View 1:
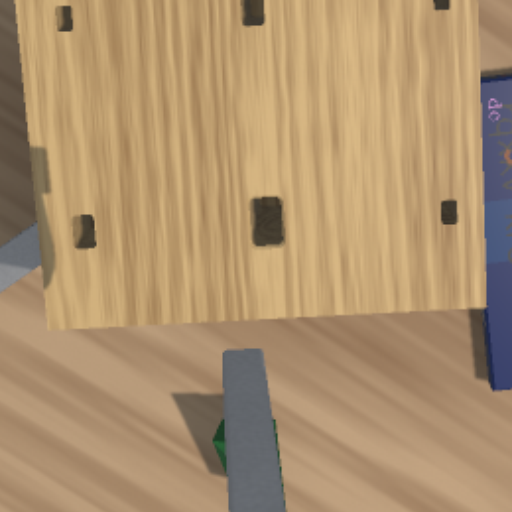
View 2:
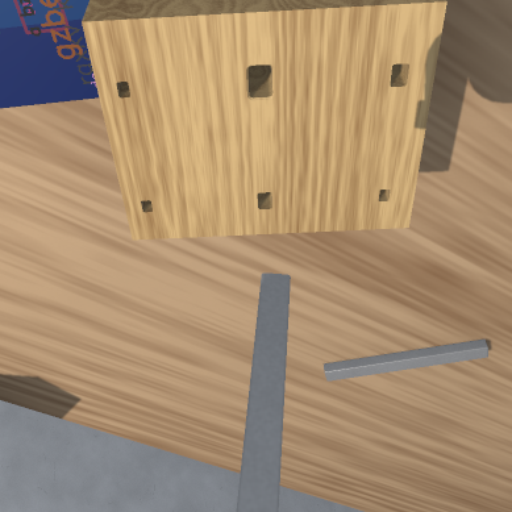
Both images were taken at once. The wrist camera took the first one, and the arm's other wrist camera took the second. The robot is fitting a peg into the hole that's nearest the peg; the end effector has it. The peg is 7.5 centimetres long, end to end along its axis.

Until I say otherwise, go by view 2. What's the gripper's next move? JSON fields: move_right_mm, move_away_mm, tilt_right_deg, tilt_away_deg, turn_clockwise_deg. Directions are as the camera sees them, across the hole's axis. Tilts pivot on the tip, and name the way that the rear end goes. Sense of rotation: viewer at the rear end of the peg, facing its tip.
{"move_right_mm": -0.1, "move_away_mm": 0.9, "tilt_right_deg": 6, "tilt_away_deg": 7, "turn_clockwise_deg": -3}
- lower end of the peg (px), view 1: [243, 379]
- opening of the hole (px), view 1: [266, 222]
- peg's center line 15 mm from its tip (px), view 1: [250, 453]
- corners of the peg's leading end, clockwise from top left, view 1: [222, 349], [263, 347], [263, 408], [223, 411]
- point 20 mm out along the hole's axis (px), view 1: [261, 253]
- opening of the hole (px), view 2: [260, 82]
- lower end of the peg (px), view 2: [275, 290]
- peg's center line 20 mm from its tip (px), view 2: [267, 386]
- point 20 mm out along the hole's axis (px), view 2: [263, 129]
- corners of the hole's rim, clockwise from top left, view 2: [247, 66], [272, 65], [273, 97], [249, 99]
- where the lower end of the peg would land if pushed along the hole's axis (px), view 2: [260, 79]
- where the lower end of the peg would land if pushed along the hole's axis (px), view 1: [265, 226]
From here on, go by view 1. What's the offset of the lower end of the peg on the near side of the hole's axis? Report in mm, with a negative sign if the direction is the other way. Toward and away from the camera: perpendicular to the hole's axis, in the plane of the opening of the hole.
-1
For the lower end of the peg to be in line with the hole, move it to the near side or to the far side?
near side
